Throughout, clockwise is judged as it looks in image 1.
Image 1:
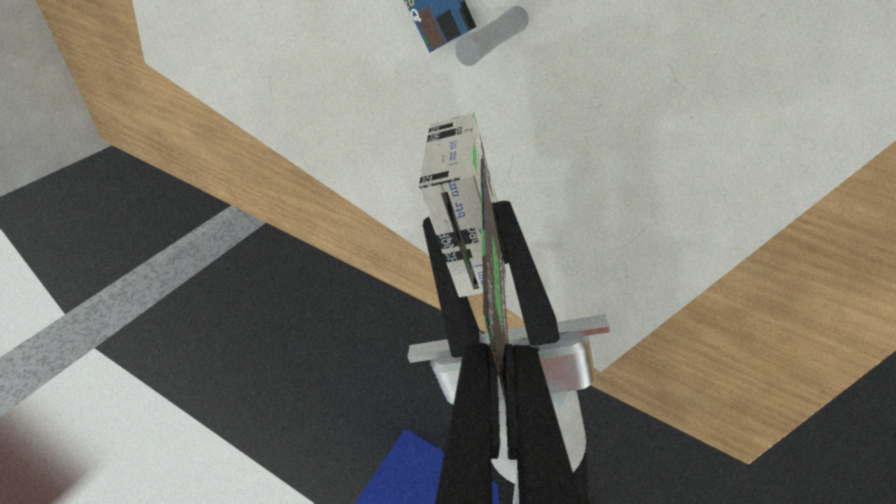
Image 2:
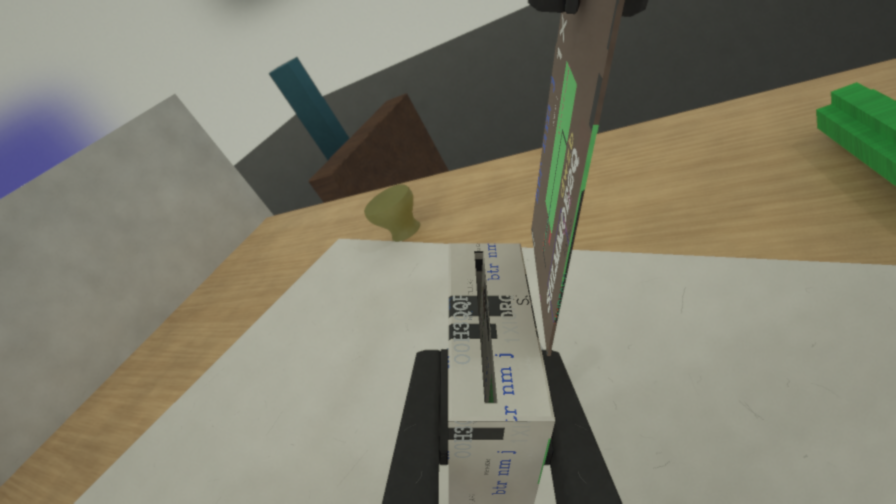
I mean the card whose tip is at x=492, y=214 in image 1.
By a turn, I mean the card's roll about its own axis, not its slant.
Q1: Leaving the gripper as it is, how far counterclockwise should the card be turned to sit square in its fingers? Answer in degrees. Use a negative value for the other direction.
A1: -13
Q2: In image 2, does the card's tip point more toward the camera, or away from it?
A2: Away
